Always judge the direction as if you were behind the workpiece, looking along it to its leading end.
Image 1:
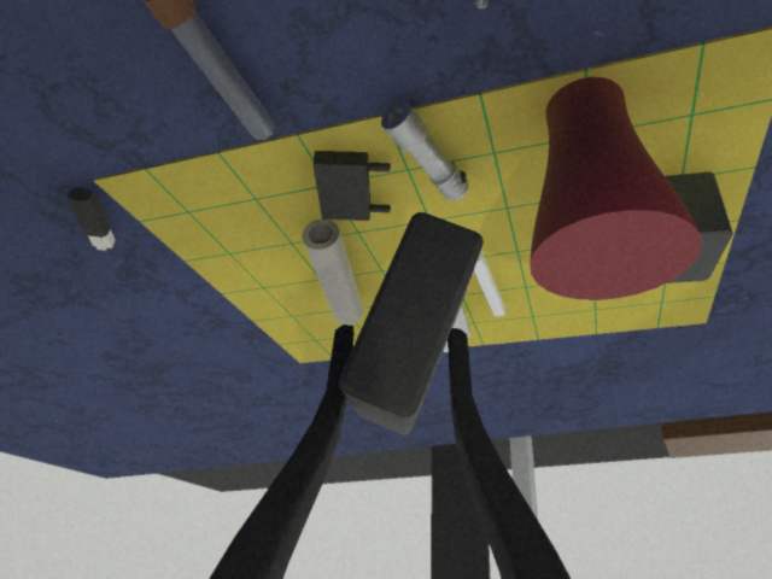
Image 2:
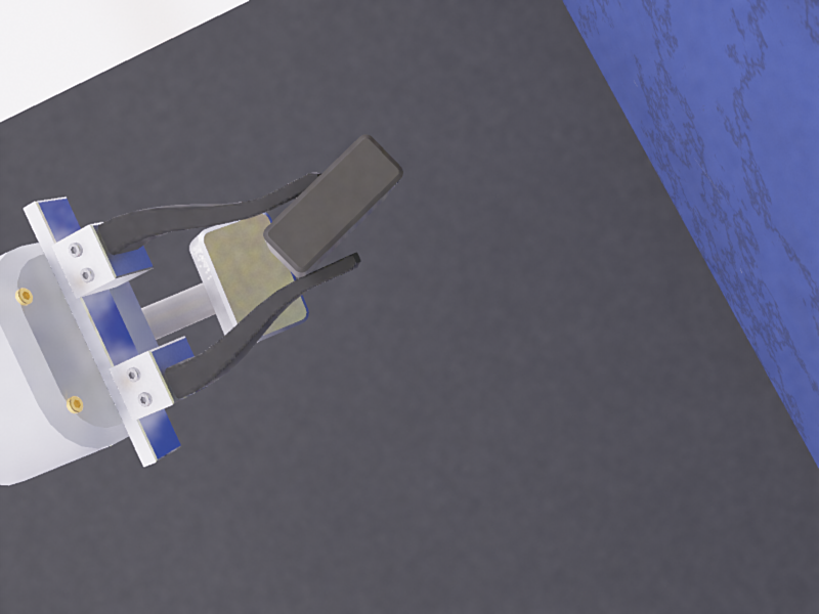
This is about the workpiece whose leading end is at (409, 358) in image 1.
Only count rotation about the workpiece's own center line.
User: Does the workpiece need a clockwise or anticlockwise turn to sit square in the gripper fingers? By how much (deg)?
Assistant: anticlockwise, 21 degrees
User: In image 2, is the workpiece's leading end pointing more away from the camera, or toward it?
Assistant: toward
